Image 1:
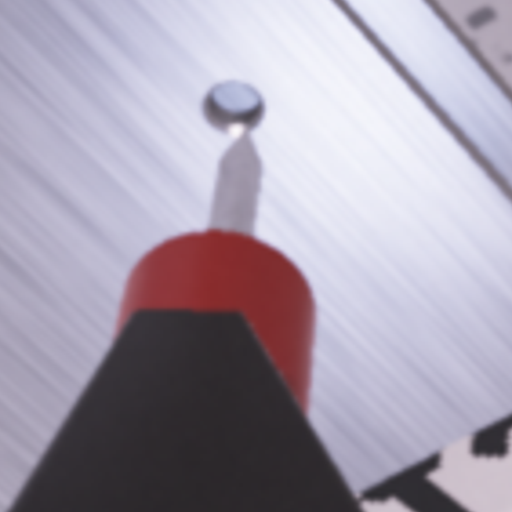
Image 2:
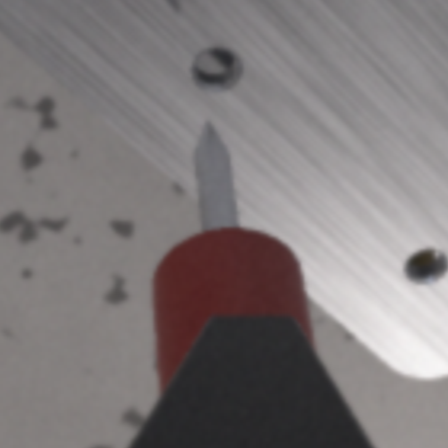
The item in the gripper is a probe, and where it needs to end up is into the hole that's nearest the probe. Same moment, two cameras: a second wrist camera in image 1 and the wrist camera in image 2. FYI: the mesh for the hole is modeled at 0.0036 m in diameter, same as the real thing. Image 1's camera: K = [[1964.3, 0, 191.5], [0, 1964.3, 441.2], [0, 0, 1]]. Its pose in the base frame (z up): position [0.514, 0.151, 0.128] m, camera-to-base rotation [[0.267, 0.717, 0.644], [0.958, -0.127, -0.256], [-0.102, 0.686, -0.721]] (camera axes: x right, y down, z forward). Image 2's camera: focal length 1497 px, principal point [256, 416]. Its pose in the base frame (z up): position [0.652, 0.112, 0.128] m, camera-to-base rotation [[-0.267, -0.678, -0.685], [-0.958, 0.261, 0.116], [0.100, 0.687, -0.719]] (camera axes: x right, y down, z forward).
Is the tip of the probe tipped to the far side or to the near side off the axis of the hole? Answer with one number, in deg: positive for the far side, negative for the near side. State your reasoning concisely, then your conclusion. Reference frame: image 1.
If it were straight, the probe would be seen about 35° from end-on
It's seen about 31° from end-on
Its tail end leans 35 - 31 = 4° to the near side, so its tip points to the far side
Final answer: 4

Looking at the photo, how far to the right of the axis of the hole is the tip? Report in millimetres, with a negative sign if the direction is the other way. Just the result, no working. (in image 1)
1.0

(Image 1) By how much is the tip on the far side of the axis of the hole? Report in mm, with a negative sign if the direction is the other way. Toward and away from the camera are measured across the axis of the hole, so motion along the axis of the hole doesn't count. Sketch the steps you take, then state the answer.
Image 1: tip at [246, 130], hole at [233, 108]
Image 2: tip at [207, 122], hole at [216, 70]
Let g be the gap along the axis, d the offset away from image 1's camera, and s the offset to the right in image 1
s ≈ 1.0 mm
In image 1 it looks 1.3 mm out along the axis: 0.56 g + 0.83 d - 0.01 s = 1.3
In image 2 it looks 4.1 mm out along the axis: 0.51 g - 0.84 d - 0.19 s = 4.1
Solving: g = 5.2 mm, d = -1.9 mm
Final answer: -1.9
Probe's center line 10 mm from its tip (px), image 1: [233, 213]
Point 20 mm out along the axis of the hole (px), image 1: [205, 292]
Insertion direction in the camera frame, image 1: [0.10, -0.69, 0.72]
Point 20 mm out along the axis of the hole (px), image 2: [238, 206]
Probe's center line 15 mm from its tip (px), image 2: [222, 239]
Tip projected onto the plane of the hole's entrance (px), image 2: [202, 89]
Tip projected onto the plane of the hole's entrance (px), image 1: [252, 86]

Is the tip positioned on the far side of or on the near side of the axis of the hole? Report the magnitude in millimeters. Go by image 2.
Far side, 1.7 mm

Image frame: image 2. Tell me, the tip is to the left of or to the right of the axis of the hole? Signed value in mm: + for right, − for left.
-1.4

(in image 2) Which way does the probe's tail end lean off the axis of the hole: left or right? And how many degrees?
Left, 1 degree
